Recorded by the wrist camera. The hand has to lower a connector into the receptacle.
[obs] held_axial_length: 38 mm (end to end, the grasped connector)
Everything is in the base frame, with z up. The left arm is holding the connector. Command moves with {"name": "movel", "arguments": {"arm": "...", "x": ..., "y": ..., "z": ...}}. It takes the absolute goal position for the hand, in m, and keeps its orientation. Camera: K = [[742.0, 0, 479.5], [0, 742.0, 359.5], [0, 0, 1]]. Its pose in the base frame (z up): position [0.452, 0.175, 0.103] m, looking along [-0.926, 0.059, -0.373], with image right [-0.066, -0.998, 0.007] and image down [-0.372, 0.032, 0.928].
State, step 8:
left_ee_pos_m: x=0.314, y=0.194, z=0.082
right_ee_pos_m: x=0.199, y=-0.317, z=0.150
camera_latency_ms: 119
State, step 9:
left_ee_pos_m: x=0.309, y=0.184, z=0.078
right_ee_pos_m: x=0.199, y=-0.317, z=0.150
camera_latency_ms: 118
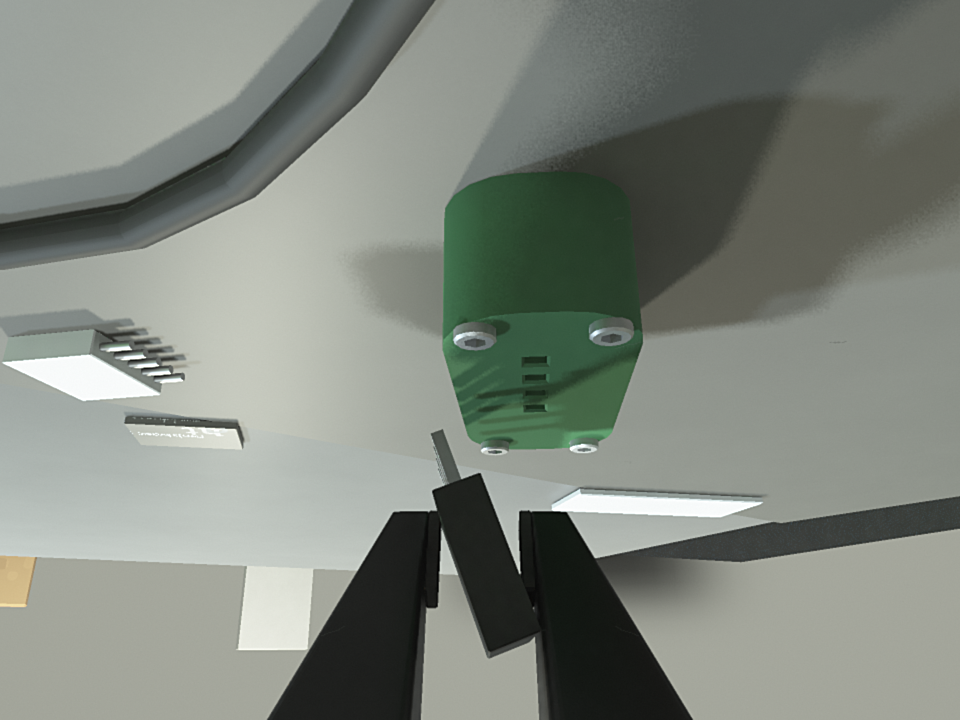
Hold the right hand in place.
{"name": "movel", "arguments": {"arm": "right", "x": 0.199, "y": -0.317, "z": 0.150}}
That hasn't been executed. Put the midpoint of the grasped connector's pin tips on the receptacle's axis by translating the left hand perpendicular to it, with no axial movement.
{"name": "movel", "arguments": {"arm": "left", "x": 0.328, "y": 0.165, "z": 0.078}}
